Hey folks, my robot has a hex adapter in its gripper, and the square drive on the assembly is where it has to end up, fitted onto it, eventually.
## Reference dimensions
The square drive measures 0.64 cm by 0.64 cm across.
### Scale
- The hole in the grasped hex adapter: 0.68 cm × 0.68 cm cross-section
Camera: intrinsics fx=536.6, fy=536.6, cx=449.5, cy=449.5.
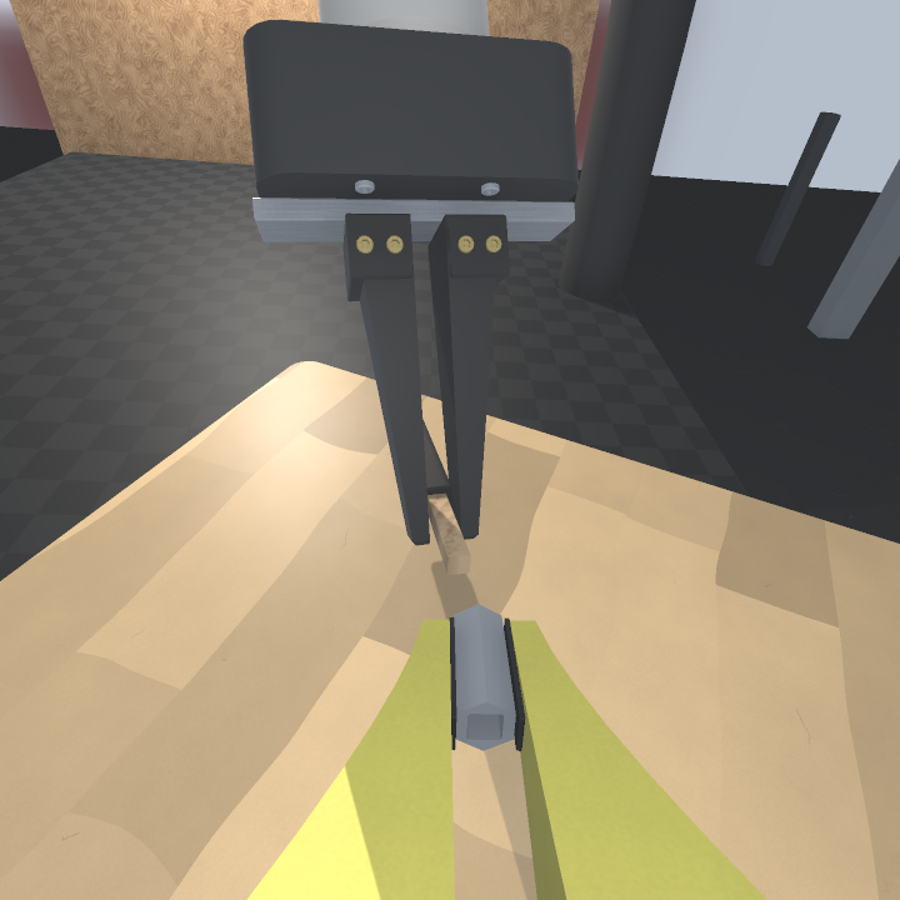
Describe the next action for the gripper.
Tilt the hex adapter's rear end 10° right and 9° away from the camera, pivoting on its leading end. Move the hex adapter 0.8 mm right and 1.1 mm away from the camera. Then slide it straight on.

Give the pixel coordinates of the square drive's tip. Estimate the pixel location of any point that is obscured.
(459, 565)

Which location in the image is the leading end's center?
(477, 625)

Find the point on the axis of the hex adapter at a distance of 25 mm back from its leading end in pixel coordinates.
(484, 715)

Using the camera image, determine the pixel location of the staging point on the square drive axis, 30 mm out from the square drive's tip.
(490, 653)

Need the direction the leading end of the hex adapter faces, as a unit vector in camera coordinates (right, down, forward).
[-0.01, -0.39, 0.92]

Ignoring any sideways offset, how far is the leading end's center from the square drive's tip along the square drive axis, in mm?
22.2 mm

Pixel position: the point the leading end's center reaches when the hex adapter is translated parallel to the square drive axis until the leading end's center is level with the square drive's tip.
(455, 563)

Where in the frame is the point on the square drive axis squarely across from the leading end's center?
(481, 626)

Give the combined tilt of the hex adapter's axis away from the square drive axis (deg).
14°
